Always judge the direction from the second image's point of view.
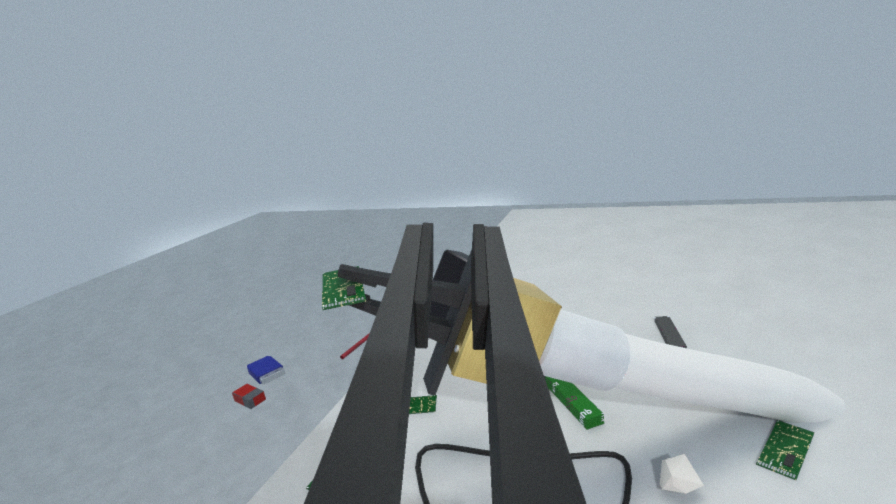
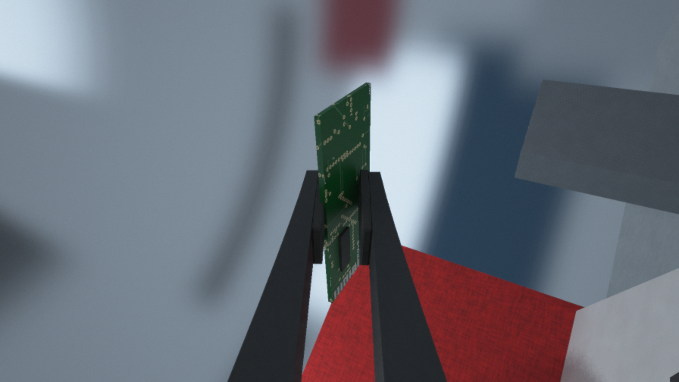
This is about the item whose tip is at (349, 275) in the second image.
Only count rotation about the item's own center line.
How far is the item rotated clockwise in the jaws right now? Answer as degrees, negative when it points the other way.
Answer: 28

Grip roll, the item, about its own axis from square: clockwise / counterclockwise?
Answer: clockwise

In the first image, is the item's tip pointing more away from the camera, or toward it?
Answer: toward

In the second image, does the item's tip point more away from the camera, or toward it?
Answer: away
